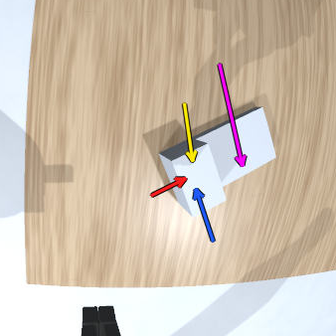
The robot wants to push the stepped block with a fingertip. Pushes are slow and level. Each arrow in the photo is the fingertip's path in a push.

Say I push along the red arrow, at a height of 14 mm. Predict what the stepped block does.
It slides along with almost no turn.

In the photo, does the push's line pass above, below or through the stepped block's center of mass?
Through it

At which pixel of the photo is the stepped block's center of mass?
(212, 163)

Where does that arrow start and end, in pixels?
From (152, 195) to (184, 178)
